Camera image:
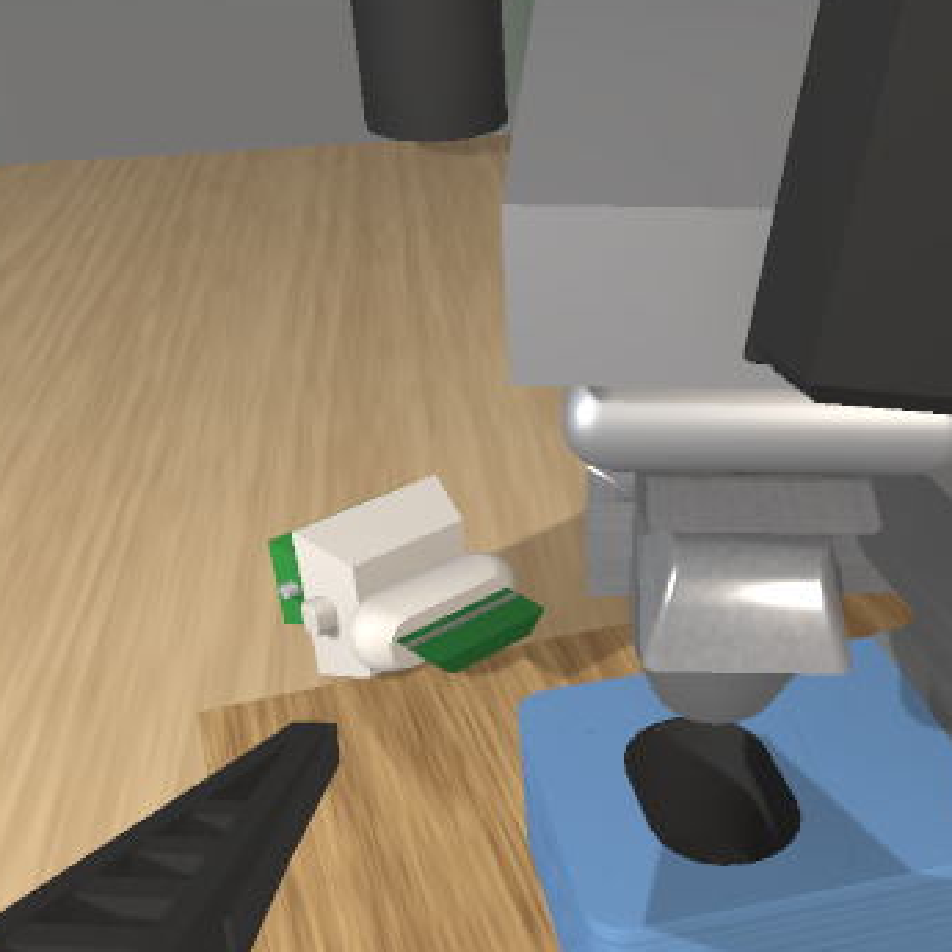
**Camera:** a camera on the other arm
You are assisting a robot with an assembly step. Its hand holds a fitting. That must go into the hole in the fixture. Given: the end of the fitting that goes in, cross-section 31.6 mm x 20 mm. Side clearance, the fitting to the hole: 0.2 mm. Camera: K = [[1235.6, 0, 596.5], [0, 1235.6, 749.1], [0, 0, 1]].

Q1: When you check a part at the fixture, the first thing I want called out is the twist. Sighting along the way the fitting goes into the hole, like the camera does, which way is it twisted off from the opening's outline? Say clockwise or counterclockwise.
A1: clockwise
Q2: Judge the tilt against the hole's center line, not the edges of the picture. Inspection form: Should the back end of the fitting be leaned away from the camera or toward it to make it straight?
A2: The back end should be leaned 7° away from the camera.
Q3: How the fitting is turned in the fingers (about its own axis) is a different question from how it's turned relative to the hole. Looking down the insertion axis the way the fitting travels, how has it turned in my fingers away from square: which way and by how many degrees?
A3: Clockwise, 16 degrees
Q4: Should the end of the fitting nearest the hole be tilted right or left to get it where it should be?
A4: right
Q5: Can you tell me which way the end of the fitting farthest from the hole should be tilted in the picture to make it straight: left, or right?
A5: Left
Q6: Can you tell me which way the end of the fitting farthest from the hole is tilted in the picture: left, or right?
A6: Right
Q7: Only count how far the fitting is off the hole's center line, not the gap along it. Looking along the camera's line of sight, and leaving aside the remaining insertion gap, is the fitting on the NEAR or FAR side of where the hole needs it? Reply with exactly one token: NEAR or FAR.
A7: NEAR
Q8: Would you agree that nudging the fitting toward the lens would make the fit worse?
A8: Yes
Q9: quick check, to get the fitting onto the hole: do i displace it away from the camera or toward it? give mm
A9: away from the camera, 3.1 mm
